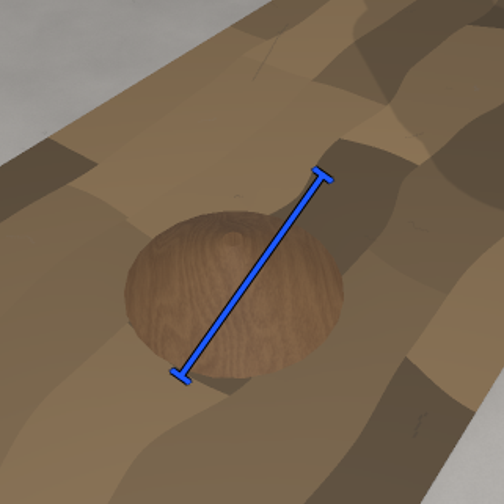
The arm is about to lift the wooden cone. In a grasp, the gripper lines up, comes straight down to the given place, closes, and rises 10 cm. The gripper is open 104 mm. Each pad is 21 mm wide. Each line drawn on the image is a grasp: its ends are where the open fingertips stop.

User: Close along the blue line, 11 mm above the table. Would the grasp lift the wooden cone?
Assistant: No.
